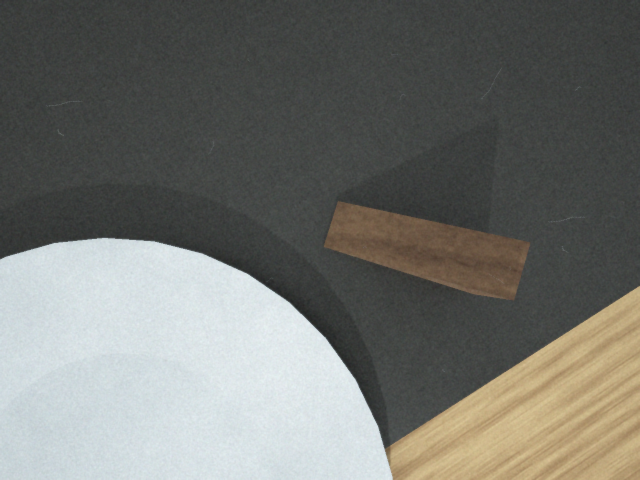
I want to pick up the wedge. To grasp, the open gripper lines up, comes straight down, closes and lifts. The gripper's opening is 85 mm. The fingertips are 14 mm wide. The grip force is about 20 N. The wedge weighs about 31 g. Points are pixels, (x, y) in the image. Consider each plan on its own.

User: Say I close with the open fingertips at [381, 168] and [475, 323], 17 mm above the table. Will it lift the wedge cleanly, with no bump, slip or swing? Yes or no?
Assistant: No

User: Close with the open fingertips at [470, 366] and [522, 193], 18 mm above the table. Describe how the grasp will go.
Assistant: A finger catches its edge, and pushes it aside.

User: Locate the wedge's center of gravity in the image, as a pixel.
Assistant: [435, 253]
